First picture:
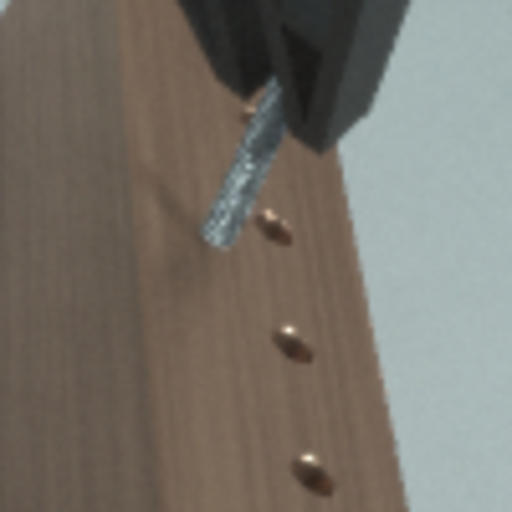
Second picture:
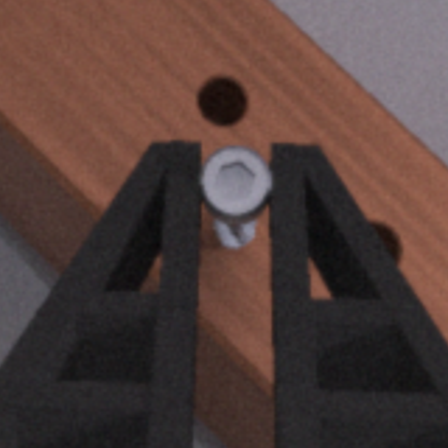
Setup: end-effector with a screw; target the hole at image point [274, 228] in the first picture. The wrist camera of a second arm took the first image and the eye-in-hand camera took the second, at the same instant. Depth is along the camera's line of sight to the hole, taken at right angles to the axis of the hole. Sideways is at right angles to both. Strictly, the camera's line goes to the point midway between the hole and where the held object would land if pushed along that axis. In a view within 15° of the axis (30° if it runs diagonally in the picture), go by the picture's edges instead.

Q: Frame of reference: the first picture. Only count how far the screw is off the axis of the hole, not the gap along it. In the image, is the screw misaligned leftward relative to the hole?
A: Yes
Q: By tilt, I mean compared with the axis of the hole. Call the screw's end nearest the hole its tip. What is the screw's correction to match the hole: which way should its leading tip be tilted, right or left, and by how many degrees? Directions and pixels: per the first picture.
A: Left, 10 degrees
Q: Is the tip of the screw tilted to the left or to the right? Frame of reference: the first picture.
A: The tip is tilted to the right.
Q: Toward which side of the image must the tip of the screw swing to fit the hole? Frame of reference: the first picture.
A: Left
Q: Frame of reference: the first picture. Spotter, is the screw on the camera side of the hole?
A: Yes
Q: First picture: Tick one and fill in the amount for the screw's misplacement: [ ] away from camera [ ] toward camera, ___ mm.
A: Toward camera, 12.3 mm
